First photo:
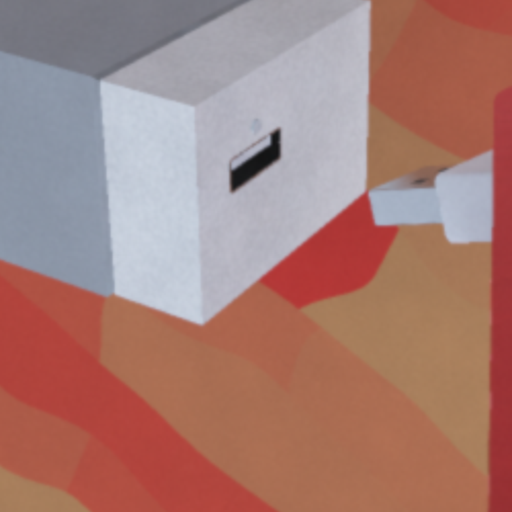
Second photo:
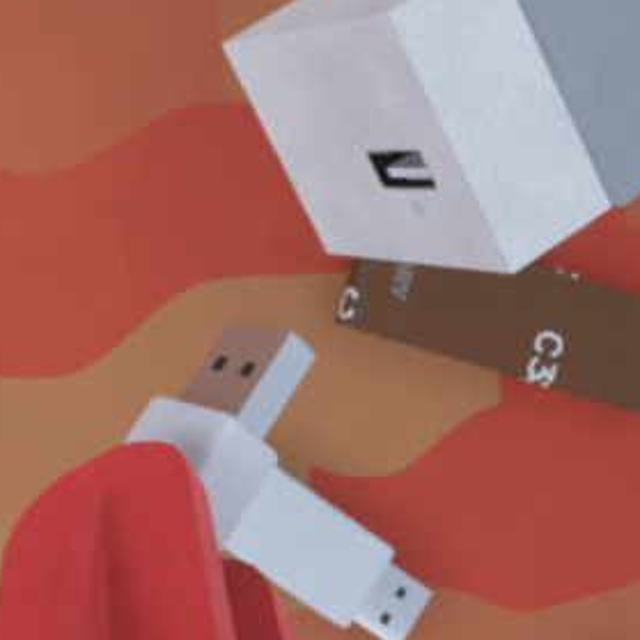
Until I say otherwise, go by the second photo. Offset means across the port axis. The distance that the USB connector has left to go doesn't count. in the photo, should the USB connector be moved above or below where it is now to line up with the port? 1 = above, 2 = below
1
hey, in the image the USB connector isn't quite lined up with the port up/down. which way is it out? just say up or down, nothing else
down
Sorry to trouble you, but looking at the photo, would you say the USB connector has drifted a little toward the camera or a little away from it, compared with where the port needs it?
toward
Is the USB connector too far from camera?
No
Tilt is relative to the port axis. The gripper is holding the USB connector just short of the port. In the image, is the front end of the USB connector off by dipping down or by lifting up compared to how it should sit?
up
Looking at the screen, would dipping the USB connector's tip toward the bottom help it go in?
Yes
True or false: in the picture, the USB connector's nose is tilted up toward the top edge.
True
